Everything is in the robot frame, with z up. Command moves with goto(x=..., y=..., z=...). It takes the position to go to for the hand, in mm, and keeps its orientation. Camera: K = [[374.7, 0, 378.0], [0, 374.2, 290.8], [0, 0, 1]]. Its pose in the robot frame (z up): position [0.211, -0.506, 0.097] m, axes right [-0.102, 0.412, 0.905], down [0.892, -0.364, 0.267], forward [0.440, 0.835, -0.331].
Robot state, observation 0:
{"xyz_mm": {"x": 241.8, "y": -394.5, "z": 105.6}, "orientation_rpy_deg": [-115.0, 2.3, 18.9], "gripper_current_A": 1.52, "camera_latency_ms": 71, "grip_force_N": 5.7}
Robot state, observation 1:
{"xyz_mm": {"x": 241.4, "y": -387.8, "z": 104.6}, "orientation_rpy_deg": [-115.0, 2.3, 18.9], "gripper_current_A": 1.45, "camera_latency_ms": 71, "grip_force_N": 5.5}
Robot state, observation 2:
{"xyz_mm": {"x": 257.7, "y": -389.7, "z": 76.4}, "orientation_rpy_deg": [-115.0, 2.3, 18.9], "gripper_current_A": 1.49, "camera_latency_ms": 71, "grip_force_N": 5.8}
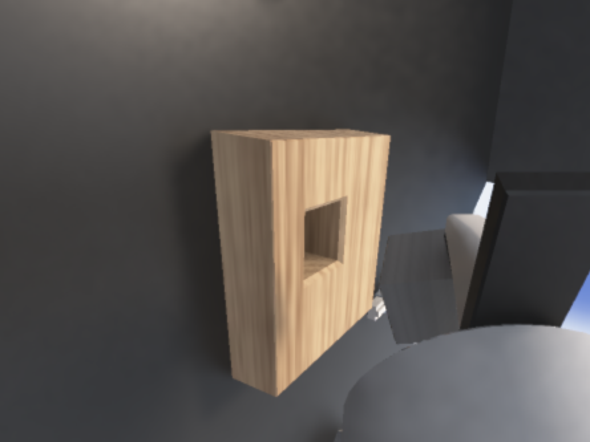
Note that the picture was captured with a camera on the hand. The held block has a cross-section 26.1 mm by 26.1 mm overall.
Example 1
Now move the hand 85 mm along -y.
goto(x=257.7, y=-474.7, z=76.4)
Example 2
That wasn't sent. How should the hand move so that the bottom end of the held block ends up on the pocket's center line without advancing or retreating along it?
goto(x=253.3, y=-372.7, z=76.4)
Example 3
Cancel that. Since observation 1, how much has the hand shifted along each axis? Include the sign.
{"x": 16.3, "y": -1.9, "z": -28.2}
